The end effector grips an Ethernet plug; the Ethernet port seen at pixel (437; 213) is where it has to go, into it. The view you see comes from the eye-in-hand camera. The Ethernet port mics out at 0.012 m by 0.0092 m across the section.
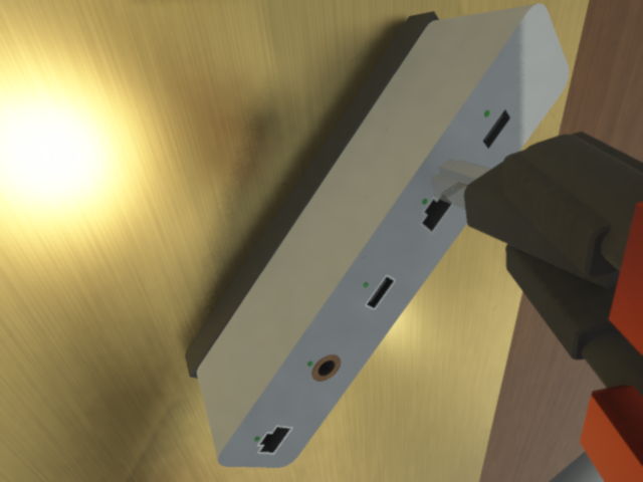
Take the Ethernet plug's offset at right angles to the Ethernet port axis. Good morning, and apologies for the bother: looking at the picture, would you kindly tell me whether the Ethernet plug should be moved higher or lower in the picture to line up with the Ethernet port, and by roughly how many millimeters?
Lower, by 11.2 mm
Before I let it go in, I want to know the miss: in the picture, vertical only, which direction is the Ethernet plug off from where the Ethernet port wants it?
Up
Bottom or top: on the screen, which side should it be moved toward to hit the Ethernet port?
bottom
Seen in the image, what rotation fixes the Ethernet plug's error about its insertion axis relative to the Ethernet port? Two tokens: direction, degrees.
anticlockwise 29
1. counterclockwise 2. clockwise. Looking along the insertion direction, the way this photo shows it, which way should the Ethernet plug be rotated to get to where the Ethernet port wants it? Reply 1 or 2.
1
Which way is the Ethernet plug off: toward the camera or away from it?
Toward the camera, 10.4 mm.
